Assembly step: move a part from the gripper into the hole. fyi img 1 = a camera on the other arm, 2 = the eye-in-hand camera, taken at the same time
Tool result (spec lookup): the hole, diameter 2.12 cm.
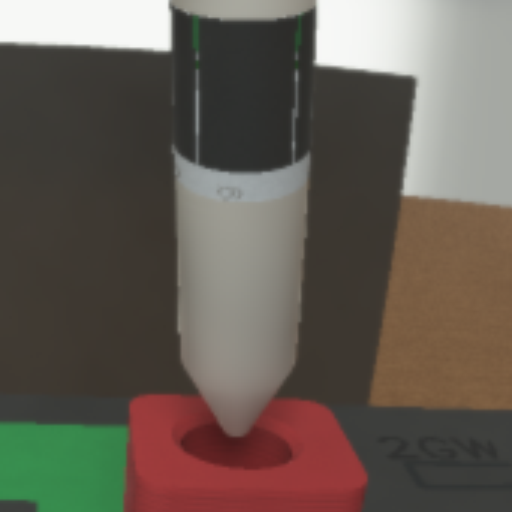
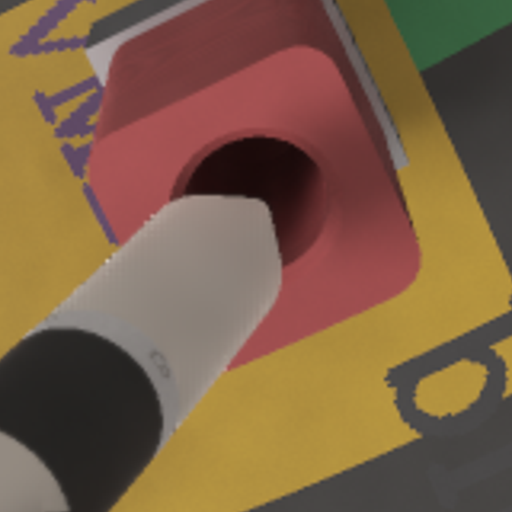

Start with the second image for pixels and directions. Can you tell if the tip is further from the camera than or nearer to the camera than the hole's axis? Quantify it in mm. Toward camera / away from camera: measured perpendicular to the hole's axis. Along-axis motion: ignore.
nearer, 0.4 mm
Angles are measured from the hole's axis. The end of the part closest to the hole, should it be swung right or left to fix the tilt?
It should be swung left.
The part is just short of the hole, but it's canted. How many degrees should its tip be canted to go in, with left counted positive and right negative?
+20°
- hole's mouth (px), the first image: [237, 437]
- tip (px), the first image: [236, 427]
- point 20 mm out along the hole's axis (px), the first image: [249, 337]
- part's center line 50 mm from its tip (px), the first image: [241, 192]
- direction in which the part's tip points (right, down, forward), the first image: [0.02, 0.74, 0.67]
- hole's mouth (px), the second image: [255, 211]
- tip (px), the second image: [253, 214]
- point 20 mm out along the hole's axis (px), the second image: [258, 267]
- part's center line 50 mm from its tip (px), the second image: [110, 375]
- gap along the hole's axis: 2.2 mm
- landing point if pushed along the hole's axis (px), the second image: [253, 209]
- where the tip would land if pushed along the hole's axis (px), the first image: [235, 437]
